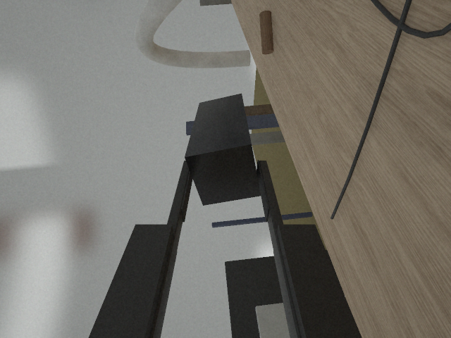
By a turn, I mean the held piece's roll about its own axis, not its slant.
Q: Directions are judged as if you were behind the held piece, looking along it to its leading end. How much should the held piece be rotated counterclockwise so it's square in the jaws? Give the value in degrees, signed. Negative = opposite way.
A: -13
